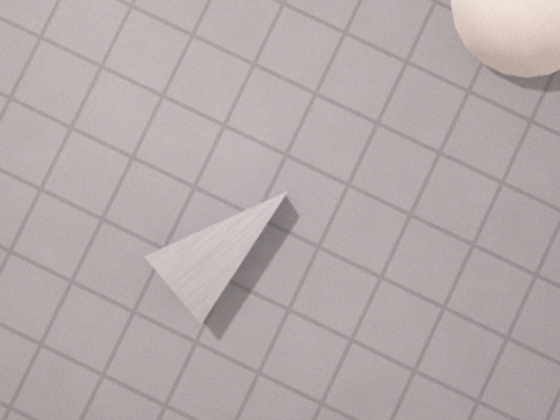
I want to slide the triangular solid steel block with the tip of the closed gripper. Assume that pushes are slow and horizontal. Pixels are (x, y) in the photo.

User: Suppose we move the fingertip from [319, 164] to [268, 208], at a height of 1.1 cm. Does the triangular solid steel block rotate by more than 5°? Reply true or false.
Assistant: false
